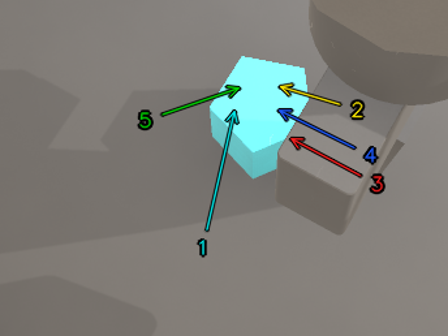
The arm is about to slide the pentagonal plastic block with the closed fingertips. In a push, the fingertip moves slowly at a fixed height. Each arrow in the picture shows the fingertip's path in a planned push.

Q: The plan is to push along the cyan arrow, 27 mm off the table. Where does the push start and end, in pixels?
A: From [206, 230] to [234, 111]

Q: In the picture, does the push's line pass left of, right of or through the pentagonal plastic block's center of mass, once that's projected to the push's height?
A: Left of it

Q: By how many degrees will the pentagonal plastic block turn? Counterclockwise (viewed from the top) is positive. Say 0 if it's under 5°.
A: -18
